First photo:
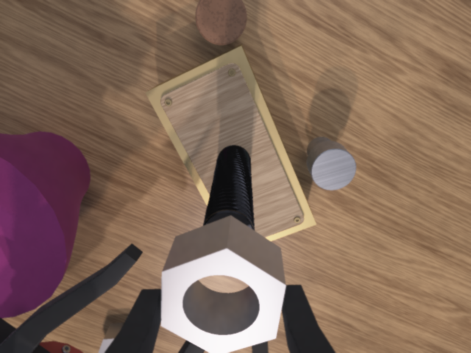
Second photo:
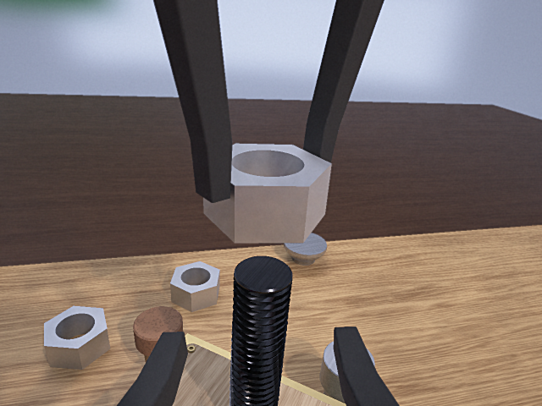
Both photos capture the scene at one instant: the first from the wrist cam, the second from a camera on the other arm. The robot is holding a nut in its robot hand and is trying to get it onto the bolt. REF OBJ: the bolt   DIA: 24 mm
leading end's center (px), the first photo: [225, 266]
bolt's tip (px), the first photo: [228, 233]
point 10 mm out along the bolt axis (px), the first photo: [227, 247]
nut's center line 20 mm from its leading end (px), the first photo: [221, 305]
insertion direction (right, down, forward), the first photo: [0.02, -0.39, 0.92]
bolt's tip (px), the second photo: [263, 271]
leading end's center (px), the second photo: [265, 214]
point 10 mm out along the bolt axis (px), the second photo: [265, 250]
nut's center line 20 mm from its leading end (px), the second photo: [267, 163]
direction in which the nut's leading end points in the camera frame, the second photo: [-0.05, 0.88, 0.46]
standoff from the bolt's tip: 24.8 mm
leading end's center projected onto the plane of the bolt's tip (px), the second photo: [261, 269]
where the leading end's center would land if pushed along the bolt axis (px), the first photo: [228, 231]
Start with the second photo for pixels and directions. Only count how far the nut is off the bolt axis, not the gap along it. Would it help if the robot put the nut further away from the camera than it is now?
No
